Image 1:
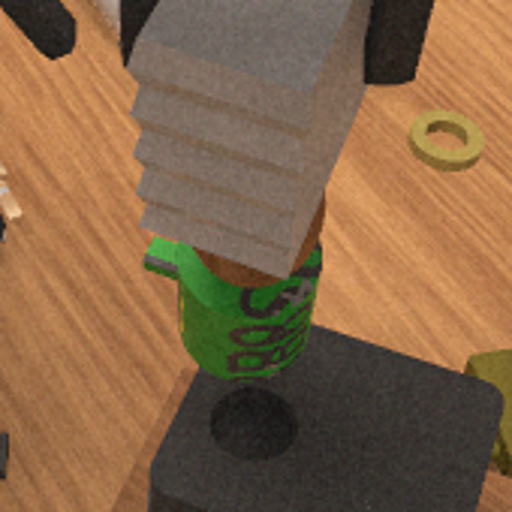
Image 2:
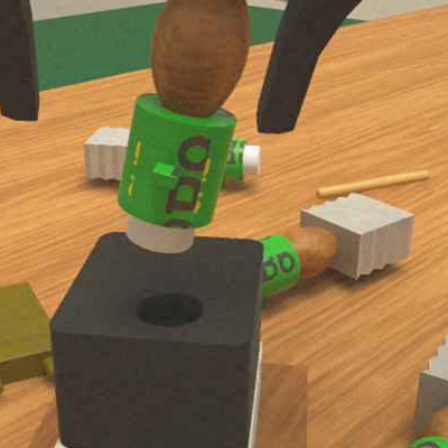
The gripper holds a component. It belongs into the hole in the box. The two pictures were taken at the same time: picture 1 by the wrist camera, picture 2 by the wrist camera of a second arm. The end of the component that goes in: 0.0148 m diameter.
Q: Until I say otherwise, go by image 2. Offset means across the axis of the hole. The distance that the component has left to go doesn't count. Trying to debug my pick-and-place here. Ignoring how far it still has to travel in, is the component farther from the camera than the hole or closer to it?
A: Closer
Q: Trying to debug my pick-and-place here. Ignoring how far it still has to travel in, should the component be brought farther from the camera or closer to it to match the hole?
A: Farther
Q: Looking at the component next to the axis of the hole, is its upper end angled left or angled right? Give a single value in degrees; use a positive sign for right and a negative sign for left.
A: 12
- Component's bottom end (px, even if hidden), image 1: (242, 341)
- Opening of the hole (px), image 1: (253, 423)
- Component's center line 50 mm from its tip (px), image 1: (257, 170)
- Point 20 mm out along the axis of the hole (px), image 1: (264, 356)
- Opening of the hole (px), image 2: (169, 309)
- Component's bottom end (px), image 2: (158, 238)
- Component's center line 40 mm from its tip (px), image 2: (198, 54)
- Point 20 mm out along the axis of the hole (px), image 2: (168, 229)
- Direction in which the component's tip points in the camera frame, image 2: [-0.20, 0.89, 0.41]
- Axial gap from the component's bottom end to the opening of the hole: 2.0 cm
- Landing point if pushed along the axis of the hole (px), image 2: (160, 318)
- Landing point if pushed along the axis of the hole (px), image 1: (233, 409)
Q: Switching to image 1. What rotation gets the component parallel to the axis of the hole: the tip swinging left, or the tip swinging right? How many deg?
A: Left, 1°
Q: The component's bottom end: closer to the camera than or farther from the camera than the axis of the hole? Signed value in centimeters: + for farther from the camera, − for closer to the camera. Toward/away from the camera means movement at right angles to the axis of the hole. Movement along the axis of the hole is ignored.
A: 0.2
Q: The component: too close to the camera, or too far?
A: Too far
